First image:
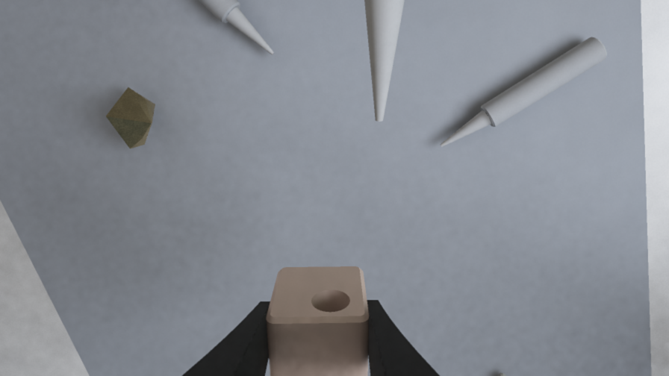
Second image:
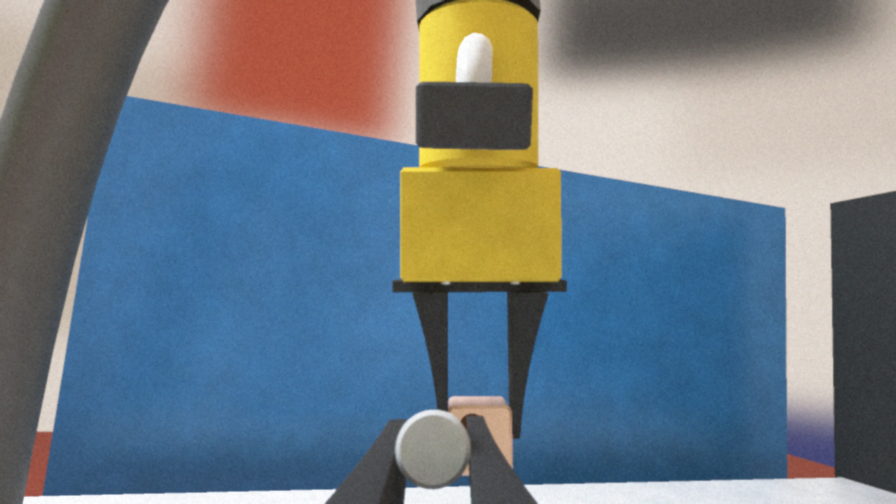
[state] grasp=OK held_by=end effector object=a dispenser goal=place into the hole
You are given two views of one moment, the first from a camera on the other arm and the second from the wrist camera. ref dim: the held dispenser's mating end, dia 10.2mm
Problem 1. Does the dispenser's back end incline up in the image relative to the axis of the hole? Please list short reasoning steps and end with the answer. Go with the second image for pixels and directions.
Tip at (442, 432)
50 mm back along its center line: (439, 437)
If it were straight, that would be at (439, 463)
The difference has a component of 25.7 px up in the image
At about 3.46 px/mm, that's 25.7 / 3.46 = 7.4 mm
Its back end leans asin(7.4 / 50) = 9° that way, so its tip points down in the image
So: Yes

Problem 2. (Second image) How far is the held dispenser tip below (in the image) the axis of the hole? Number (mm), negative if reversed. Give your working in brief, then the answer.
Tip at (442, 432), hole at (472, 426)
Gap along the axis ≈ 60.3 mm
Pushed straight in, it lands at (445, 409)
Its miss has a component of 17.1 px up in the image
Scale that way ≈ 2.06 px/mm
Offset = 17.1 / 2.06 = 8.3 mm
So: -8.3

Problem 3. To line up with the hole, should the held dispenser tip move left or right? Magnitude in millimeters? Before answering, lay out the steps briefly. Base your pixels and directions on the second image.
Tip at (442, 432), hole at (472, 426)
Gap along the axis ≈ 60.3 mm
Pushed straight in, it lands at (445, 409)
Its miss has a component of 27.0 px left
Scale that way ≈ 2.0 px/mm
Offset = 27.0 / 2.0 = 13.5 mm
So: Right, 13.5 mm

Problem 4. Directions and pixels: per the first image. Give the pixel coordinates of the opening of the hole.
(330, 300)

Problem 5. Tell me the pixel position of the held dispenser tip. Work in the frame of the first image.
(379, 120)

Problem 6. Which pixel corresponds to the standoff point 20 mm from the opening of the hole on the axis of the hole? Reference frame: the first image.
(330, 245)

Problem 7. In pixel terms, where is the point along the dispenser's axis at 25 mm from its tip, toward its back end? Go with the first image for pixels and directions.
(383, 17)

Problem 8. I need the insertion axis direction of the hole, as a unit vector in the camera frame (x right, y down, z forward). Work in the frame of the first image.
[0.00, 0.95, 0.31]

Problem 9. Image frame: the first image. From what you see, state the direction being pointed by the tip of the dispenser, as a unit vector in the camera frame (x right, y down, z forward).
[0.00, 0.89, 0.45]

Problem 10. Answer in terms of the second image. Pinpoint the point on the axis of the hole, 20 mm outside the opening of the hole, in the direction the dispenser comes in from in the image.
(473, 434)

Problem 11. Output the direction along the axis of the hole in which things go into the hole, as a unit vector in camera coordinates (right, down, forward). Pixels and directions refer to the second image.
[-0.01, 0.14, 0.99]

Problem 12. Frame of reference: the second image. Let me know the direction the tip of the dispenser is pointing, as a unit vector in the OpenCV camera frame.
[-0.01, 0.29, 0.96]

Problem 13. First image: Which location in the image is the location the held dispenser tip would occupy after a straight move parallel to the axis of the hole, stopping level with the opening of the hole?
(374, 315)
